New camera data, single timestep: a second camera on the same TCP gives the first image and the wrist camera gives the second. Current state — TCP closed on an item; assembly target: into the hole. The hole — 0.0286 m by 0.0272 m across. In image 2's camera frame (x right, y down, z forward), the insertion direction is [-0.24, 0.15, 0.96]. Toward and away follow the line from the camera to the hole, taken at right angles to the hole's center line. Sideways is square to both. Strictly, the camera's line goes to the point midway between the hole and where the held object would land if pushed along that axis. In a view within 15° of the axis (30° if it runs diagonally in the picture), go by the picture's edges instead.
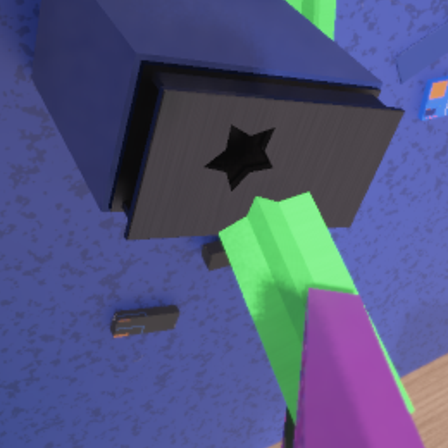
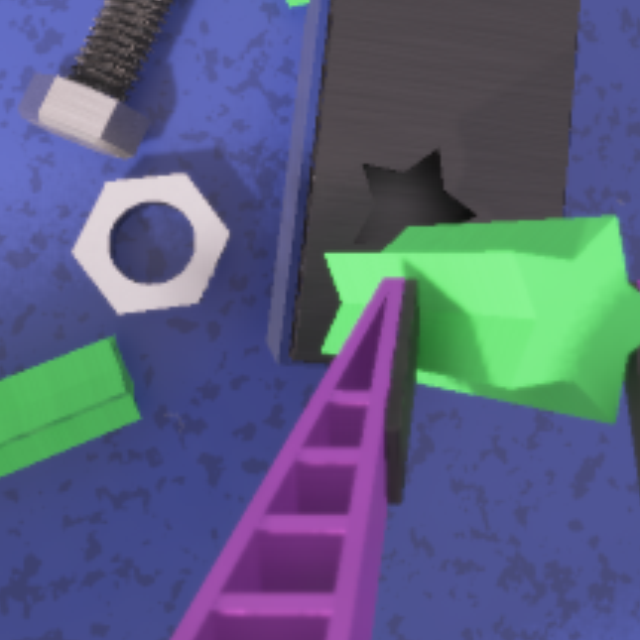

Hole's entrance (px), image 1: [243, 156]
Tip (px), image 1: [267, 219]
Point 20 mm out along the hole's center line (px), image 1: [270, 189]
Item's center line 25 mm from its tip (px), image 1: [301, 297]
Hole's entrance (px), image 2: [412, 208]
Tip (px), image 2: [383, 302]
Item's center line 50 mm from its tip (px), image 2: [534, 314]
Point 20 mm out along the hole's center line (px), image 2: [426, 202]
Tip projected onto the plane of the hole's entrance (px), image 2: [355, 298]
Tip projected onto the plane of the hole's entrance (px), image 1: [197, 127]
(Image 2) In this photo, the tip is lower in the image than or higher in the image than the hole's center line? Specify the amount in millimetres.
Lower, 20 mm
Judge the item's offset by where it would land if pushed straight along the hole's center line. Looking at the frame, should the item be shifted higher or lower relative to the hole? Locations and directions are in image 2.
Higher
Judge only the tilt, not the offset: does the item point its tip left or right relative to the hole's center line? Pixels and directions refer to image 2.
Left
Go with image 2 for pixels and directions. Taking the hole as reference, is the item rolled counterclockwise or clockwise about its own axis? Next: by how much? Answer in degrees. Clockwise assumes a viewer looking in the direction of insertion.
Counterclockwise, 4 degrees
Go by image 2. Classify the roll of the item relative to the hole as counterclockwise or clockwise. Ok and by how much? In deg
Counterclockwise, 4 degrees
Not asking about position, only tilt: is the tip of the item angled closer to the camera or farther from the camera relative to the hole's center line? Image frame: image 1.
Closer
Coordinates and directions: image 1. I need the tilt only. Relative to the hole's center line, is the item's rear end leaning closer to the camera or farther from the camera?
Farther
